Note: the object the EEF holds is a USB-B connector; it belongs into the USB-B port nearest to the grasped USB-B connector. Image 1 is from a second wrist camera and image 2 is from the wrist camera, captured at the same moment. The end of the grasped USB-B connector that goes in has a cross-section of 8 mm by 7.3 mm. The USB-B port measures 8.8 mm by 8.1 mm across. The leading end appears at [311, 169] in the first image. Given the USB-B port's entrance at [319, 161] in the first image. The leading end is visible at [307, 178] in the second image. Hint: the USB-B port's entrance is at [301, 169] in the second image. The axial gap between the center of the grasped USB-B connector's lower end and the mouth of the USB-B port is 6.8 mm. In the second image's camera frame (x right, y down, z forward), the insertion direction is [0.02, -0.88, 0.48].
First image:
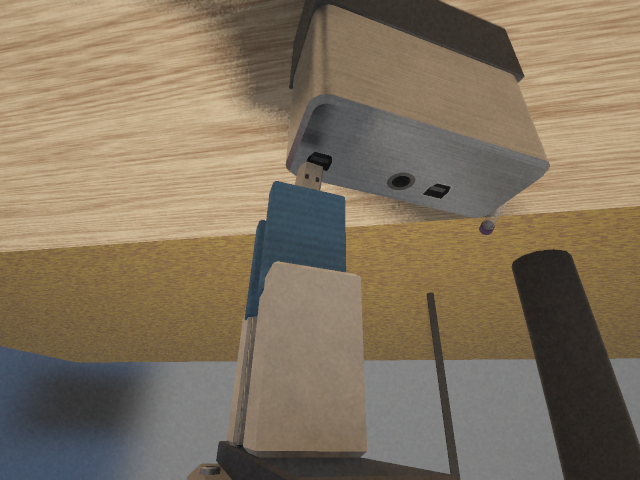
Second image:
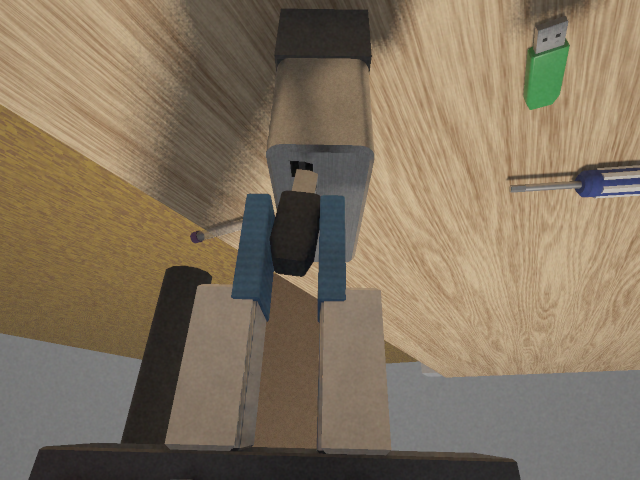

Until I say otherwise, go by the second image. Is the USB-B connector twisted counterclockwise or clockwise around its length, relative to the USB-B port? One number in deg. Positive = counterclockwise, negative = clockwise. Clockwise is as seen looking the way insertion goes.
0
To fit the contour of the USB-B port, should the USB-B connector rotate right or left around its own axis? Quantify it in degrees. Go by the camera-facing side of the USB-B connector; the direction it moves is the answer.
0 degrees
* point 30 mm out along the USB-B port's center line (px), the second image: [297, 241]
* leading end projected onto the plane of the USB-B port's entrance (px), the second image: [308, 163]
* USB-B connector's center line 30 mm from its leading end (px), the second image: [292, 250]
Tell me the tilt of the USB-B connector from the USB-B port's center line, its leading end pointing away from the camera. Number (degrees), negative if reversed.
5
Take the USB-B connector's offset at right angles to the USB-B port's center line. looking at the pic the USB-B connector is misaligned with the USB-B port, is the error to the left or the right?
to the right
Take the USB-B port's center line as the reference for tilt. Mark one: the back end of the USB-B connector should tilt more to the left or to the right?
right
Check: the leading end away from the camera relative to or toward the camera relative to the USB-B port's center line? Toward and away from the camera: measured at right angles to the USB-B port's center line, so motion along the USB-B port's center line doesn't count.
toward
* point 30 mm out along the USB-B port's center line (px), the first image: [317, 235]
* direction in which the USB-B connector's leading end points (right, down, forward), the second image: [0.13, -0.82, 0.56]
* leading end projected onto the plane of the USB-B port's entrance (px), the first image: [312, 154]
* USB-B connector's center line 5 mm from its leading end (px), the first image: [309, 181]
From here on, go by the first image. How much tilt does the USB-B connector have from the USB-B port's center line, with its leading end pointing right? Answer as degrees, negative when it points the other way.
7
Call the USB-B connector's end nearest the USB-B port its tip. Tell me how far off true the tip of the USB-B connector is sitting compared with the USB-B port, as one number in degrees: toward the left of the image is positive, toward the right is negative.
-7°
